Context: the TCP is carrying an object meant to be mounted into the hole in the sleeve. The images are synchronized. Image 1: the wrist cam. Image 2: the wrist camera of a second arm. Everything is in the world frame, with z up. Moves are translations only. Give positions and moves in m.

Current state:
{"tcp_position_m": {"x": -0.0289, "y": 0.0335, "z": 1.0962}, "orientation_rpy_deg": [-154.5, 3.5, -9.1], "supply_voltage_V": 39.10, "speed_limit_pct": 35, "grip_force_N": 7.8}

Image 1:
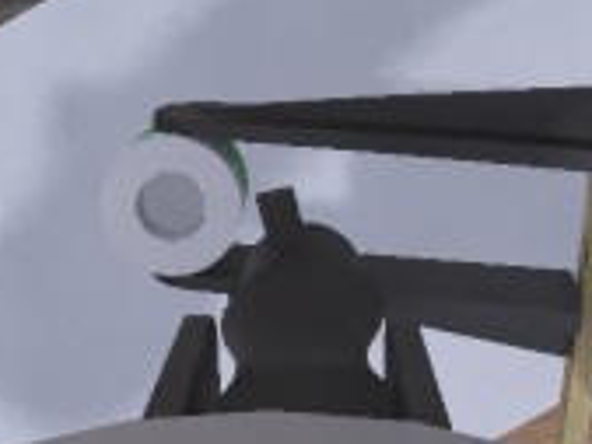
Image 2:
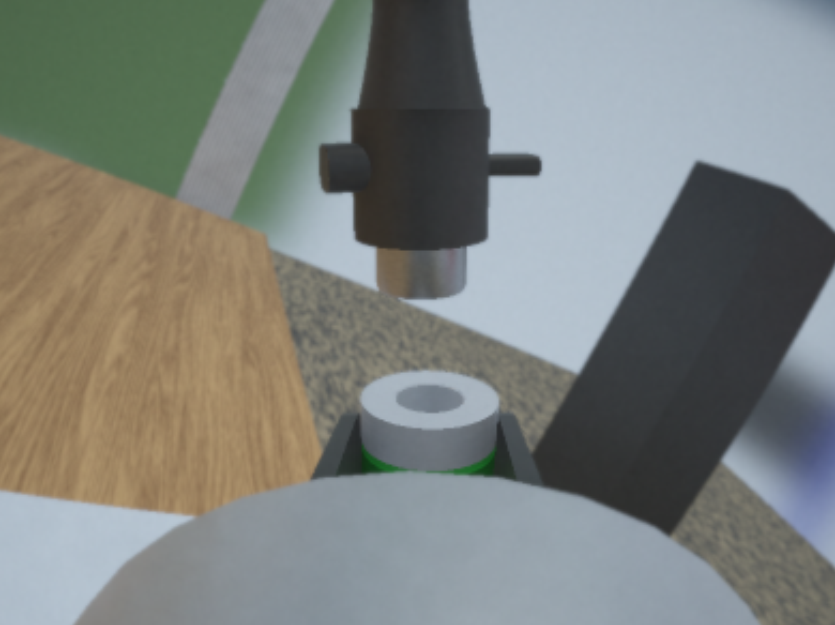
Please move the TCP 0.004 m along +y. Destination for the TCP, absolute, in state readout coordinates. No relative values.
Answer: {"x": -0.0289, "y": 0.0375, "z": 1.0962}
